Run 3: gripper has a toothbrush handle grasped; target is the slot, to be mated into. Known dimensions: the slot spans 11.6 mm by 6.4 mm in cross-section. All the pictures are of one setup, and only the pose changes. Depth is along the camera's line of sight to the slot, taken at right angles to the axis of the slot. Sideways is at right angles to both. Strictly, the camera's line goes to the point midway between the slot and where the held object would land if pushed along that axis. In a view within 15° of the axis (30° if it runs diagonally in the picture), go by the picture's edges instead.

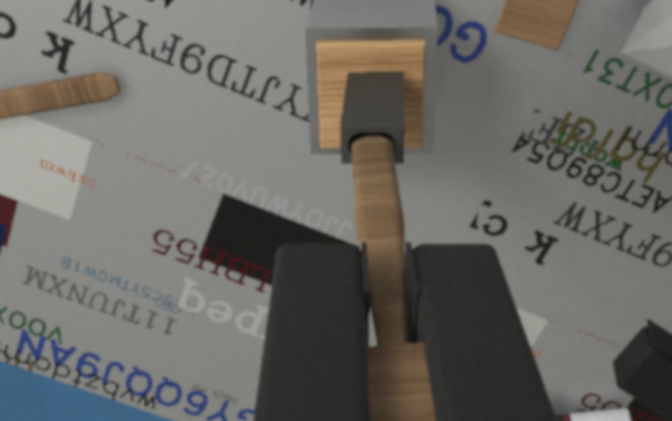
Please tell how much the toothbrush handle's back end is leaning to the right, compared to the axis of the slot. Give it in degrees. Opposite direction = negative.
+3
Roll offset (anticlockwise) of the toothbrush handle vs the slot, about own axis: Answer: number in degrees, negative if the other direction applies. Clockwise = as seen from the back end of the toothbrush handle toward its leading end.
+3
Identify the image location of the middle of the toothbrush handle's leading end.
(371, 141)
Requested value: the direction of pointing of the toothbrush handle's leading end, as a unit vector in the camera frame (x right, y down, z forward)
[0.00, -0.46, 0.89]

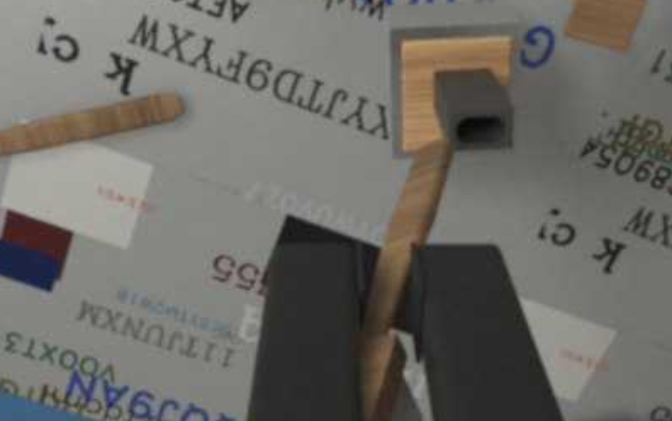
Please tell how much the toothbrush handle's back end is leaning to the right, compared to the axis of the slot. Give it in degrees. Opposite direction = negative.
-10
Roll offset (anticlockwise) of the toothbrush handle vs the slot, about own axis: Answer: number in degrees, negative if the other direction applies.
+22
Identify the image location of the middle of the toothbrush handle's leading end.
(437, 144)
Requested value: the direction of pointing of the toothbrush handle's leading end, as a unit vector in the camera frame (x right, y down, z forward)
[0.20, -0.45, 0.87]

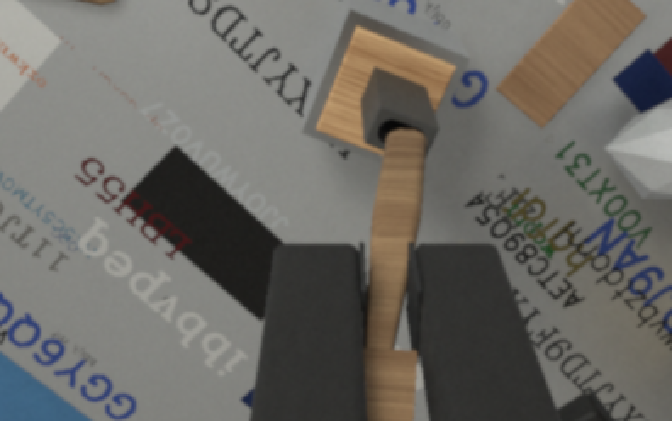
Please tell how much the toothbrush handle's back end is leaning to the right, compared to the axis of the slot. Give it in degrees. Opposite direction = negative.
-6
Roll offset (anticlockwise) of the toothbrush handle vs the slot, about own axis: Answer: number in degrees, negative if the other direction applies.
+21
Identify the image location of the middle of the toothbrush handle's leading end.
(407, 134)
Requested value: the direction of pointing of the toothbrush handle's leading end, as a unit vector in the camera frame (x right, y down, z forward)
[0.11, -0.48, 0.87]

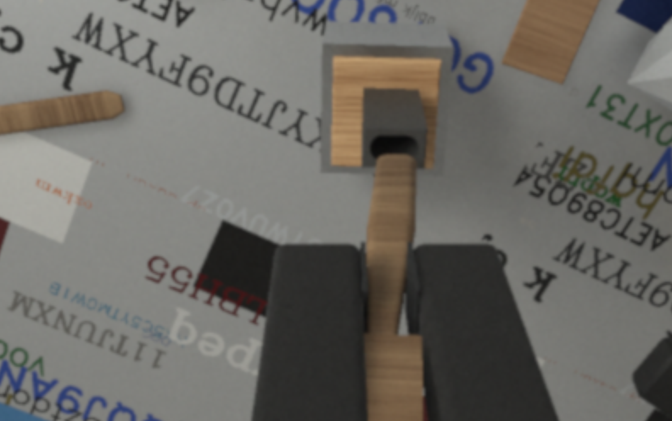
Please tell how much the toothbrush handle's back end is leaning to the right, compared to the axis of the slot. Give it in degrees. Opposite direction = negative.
-3
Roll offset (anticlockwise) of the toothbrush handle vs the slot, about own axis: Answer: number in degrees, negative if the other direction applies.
+1
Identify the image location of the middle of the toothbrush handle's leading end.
(396, 159)
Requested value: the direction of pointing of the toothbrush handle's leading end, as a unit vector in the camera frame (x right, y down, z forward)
[0.08, -0.41, 0.91]

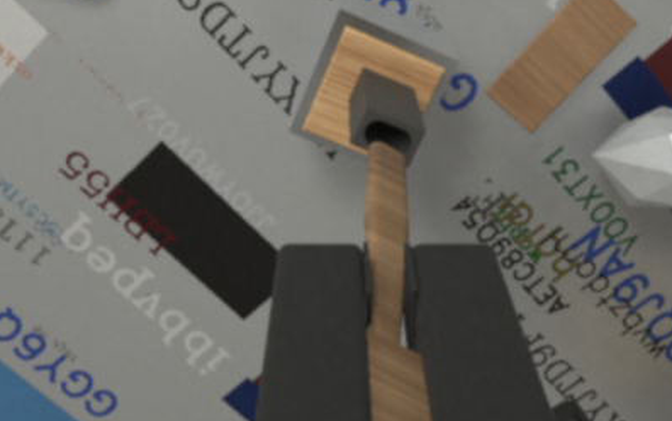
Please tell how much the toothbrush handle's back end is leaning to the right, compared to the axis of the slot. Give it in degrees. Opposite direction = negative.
-2
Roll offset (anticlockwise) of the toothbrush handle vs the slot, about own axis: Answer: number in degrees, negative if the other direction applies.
-6
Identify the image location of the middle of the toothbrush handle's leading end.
(386, 150)
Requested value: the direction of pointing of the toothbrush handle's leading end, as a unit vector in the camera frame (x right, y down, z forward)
[0.05, -0.43, 0.90]

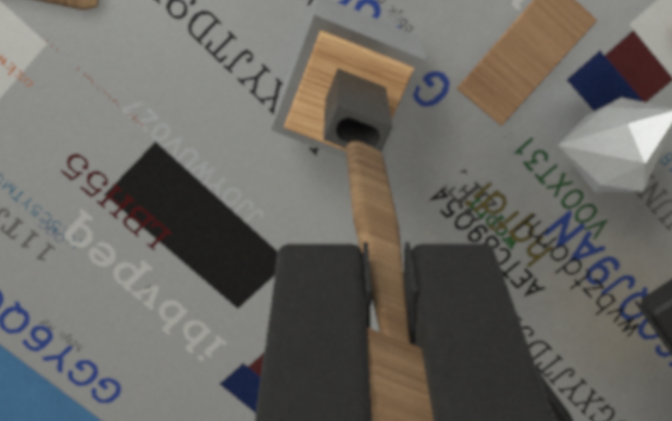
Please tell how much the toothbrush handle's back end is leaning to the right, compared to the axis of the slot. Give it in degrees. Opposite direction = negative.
+2
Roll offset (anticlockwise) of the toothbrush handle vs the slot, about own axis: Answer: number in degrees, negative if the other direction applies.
-3
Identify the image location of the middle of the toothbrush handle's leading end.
(363, 149)
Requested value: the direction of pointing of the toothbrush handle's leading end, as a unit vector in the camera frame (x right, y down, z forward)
[-0.02, -0.44, 0.90]

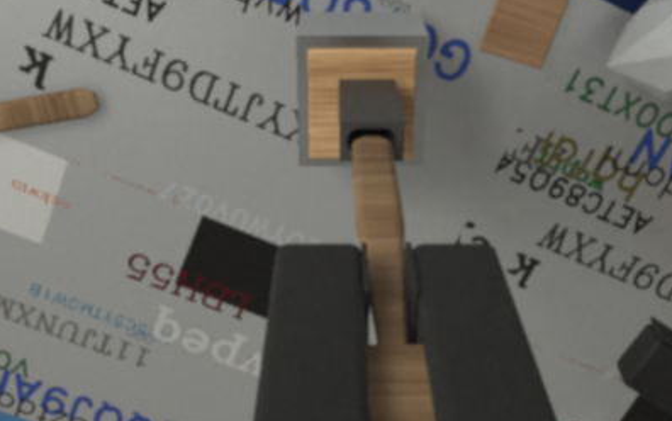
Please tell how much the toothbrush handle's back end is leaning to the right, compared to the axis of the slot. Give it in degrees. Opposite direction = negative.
0
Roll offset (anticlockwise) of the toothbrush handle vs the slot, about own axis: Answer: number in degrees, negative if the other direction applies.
0
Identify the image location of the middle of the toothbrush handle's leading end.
(371, 141)
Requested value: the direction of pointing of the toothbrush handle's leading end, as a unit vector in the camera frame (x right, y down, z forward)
[0.00, -0.46, 0.89]

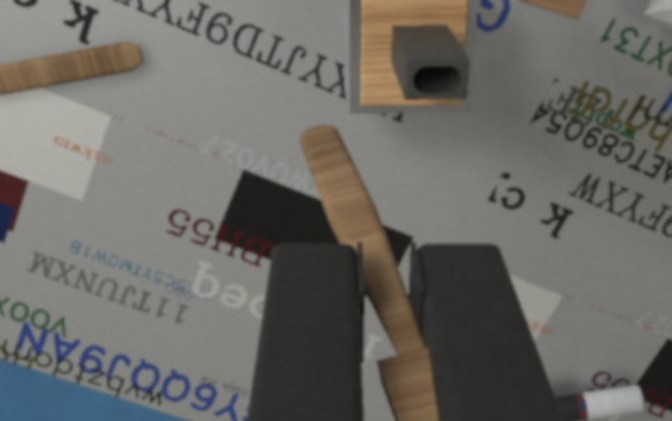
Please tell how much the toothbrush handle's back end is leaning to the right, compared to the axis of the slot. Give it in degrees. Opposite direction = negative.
+7
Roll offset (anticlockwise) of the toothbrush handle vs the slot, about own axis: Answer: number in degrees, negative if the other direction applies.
+12
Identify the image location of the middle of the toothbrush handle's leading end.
(316, 131)
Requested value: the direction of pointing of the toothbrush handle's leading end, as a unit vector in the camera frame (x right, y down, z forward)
[-0.17, -0.49, 0.86]
